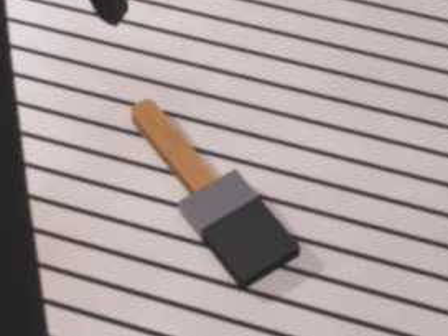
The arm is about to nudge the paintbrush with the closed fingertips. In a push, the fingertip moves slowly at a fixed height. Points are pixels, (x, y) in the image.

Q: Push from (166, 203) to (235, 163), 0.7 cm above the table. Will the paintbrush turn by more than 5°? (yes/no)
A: yes
